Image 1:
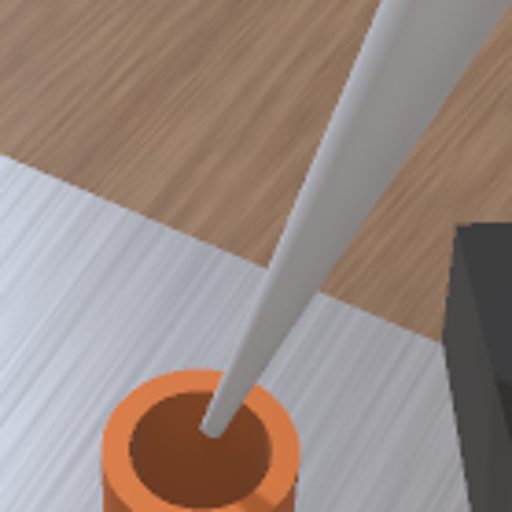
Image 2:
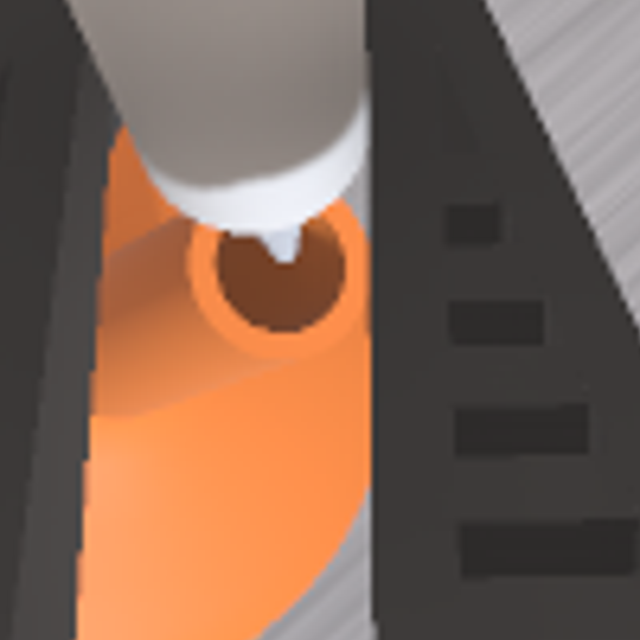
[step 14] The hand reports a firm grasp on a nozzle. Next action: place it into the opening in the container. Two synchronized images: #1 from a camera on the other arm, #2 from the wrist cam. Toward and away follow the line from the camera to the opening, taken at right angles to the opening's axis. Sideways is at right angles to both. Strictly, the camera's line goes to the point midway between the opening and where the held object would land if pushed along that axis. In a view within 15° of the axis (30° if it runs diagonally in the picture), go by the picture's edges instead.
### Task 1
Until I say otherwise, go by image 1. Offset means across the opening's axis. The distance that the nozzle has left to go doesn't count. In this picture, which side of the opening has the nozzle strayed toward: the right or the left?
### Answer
It has strayed toward the right.
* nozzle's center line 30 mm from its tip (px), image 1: (381, 115)
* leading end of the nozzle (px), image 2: (285, 253)
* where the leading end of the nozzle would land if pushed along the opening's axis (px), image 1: (210, 452)
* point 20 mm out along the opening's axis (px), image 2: (369, 224)
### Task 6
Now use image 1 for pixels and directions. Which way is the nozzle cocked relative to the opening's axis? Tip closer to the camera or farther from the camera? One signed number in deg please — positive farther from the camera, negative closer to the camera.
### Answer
-8
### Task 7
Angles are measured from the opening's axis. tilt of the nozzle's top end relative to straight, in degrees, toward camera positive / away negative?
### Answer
-8°
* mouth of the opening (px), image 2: (281, 265)
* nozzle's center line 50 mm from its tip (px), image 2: (251, 112)
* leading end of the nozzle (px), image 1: (211, 429)
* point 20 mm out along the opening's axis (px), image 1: (208, 270)
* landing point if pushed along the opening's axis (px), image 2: (273, 258)
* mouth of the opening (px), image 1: (200, 449)
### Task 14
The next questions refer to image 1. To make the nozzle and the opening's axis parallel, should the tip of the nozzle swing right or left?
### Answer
right
